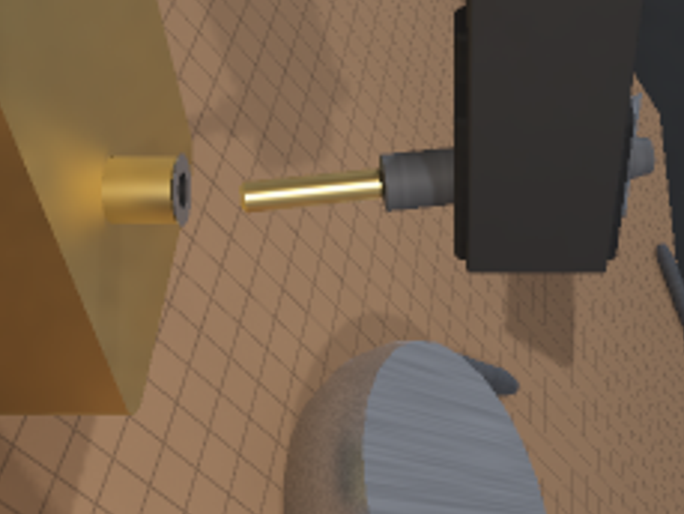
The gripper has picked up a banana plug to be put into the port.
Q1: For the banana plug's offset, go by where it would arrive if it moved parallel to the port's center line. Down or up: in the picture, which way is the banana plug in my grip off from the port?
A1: down

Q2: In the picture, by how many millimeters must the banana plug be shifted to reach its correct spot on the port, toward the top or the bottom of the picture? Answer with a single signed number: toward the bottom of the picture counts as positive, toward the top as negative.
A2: -1.0 mm

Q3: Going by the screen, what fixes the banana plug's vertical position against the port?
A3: Bring it higher

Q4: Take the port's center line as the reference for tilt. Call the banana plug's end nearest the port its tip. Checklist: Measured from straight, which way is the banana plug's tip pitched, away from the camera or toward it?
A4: The tip is pitched 8° toward the camera.

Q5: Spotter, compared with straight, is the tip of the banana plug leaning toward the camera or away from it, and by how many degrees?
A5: Toward the camera, 8°

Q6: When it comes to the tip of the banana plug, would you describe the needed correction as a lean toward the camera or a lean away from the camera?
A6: Away

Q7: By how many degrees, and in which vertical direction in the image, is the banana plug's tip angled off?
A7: 6° down

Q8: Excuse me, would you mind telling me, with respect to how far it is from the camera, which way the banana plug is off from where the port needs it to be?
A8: Too near the camera
